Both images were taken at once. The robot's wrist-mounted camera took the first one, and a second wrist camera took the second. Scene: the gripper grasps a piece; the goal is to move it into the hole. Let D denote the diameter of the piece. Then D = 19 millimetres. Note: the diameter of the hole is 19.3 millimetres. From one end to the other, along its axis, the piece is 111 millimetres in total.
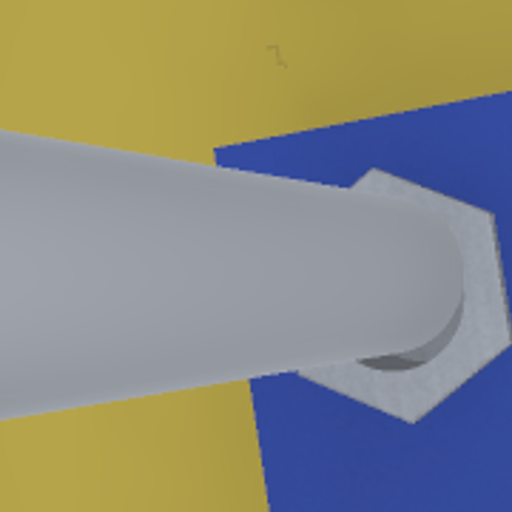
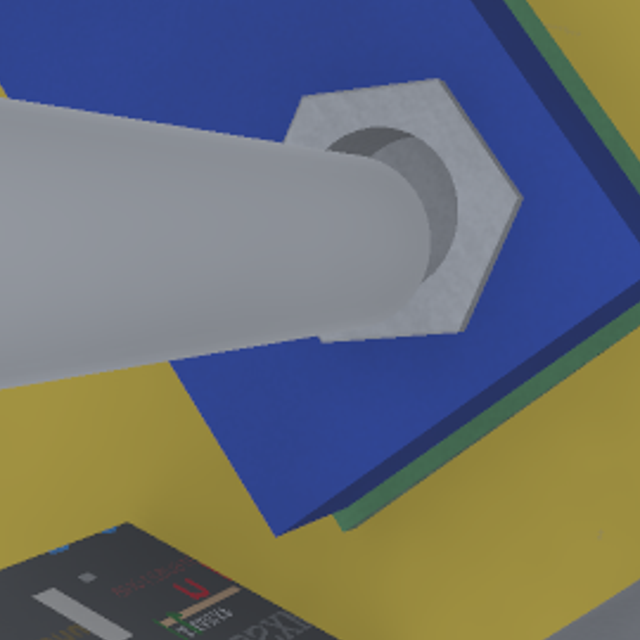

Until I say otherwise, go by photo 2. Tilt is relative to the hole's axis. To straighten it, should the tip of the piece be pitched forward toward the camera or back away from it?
The tip should be pitched forward toward the camera.

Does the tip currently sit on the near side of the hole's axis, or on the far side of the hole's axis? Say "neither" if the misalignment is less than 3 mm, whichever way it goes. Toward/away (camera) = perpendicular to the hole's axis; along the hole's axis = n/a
neither
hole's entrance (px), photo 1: [391, 295]
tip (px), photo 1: [388, 275]
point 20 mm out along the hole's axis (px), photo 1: [337, 303]
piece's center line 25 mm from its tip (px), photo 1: [306, 275]
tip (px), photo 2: [346, 242]
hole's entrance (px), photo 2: [377, 211]
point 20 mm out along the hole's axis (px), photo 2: [304, 206]
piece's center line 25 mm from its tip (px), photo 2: [253, 242]
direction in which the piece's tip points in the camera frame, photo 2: [0.26, 0.02, 0.96]
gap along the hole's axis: 7.5 mm
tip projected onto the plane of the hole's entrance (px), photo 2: [372, 242]
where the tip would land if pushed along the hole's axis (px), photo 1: [406, 273]

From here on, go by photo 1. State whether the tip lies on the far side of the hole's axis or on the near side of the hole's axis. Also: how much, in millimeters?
2.4 mm to the near side

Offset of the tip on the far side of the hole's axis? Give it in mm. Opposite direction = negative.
-2.4
